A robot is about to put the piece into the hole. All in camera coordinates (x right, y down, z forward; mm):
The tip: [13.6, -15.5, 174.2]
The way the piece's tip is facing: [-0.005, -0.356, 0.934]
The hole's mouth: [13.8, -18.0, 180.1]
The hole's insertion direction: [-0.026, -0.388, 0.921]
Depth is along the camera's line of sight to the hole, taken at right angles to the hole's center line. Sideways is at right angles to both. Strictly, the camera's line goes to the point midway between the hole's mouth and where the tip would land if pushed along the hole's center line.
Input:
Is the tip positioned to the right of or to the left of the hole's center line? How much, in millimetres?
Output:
0 mm
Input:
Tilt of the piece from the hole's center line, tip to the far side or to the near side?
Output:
far side
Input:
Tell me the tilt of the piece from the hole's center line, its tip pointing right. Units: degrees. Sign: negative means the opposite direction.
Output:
1
